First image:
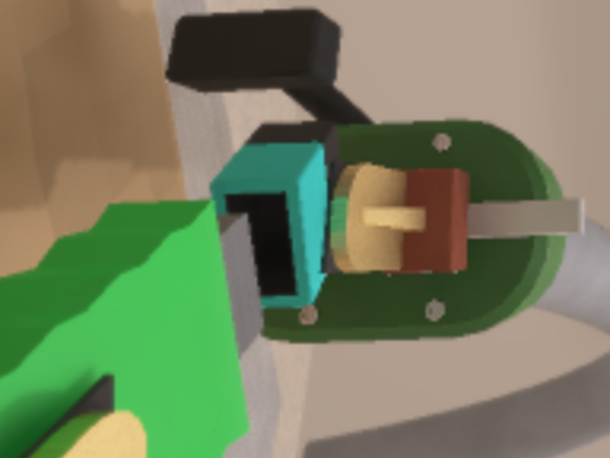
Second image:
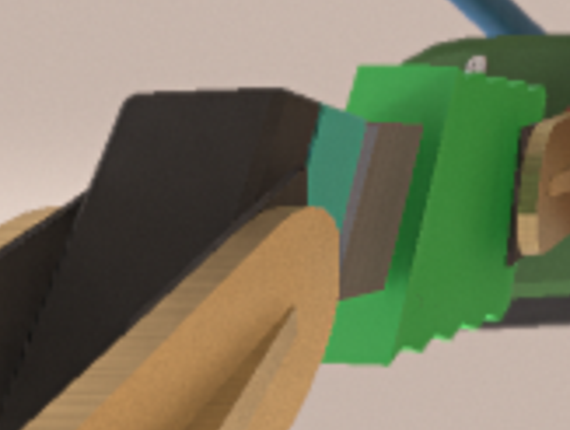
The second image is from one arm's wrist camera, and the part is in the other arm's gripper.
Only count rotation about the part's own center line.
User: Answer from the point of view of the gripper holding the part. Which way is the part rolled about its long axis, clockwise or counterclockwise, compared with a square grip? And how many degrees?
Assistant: Counterclockwise, 4.1°

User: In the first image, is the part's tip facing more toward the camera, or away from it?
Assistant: Away
